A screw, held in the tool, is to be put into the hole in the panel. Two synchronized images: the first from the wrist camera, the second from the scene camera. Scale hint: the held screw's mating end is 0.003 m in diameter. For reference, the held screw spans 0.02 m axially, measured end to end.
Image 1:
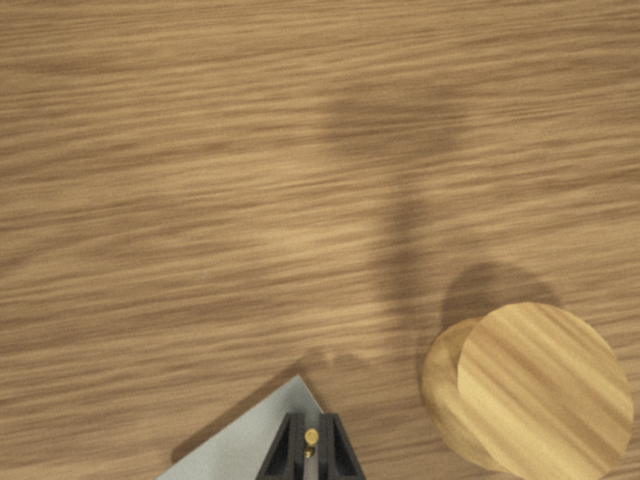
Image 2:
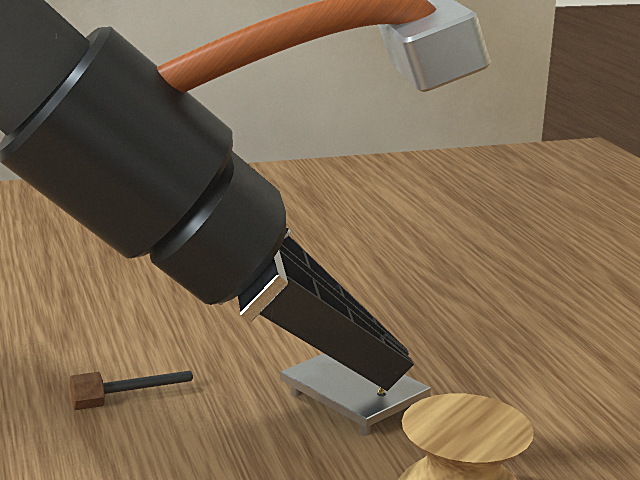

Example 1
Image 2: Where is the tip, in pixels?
(380, 392)

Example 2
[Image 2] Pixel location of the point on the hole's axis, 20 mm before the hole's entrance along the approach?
(383, 355)

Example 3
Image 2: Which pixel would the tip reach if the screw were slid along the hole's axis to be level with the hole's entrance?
(380, 393)

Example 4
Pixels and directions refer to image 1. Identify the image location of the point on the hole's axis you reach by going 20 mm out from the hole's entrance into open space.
(308, 458)

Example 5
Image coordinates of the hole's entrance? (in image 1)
(308, 450)

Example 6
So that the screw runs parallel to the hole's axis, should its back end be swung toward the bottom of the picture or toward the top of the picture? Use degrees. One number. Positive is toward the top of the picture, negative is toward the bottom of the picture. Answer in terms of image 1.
-19

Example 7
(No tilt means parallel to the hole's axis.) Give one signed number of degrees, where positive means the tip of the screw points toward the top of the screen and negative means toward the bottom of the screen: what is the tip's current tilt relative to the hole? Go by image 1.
-19

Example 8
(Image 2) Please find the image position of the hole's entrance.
(381, 394)

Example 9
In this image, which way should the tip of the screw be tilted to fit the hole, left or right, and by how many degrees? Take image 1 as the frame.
Right, 4 degrees

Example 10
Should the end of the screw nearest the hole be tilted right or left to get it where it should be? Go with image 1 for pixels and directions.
right

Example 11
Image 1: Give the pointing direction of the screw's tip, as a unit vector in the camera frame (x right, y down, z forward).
[-0.09, 0.64, 0.76]

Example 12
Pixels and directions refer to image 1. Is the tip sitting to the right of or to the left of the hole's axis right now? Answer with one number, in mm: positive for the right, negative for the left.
-0.5

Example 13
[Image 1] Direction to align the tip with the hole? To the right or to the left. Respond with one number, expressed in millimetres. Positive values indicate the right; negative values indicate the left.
+0.5

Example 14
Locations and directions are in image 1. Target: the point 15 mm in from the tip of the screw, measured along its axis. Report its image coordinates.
(310, 440)

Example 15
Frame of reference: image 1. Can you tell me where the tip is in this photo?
(307, 452)

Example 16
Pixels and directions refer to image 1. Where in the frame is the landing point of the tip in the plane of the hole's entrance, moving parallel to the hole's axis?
(307, 452)

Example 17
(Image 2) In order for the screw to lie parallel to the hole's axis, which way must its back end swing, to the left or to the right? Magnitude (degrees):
Can't tell exactly from this view: somewhere between 56 deg left and 14 deg left. A closer look or another angle would help.
